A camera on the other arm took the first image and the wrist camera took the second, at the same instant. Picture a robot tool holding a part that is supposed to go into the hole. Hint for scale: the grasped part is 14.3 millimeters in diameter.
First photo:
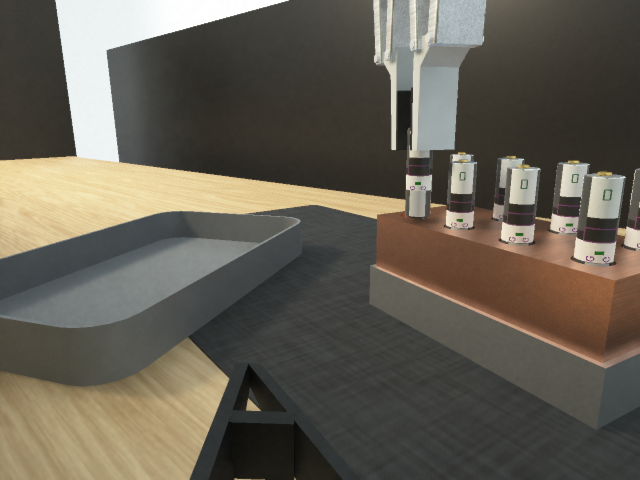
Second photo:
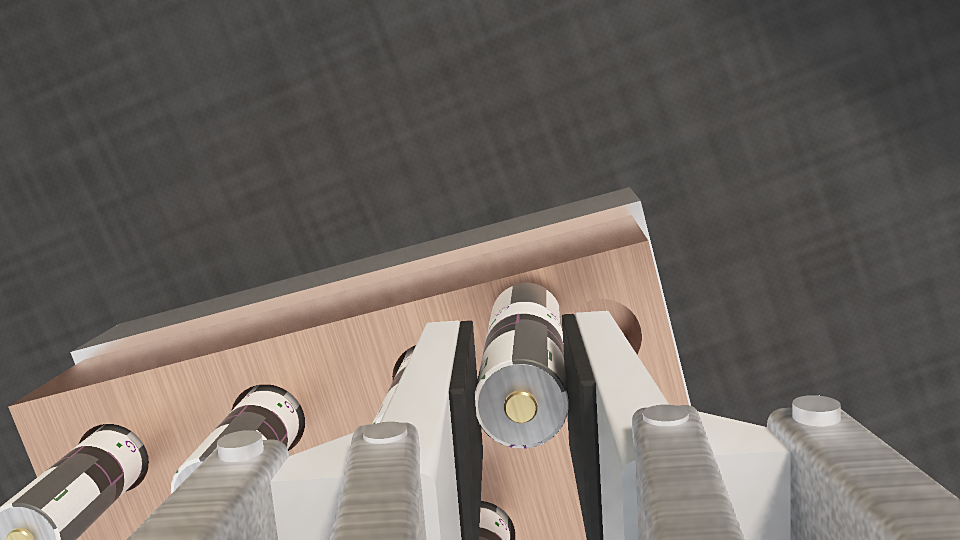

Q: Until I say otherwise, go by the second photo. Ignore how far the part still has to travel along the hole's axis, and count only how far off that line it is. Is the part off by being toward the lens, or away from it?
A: Toward the lens, 6.8 mm.
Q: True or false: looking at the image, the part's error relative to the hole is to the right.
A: False
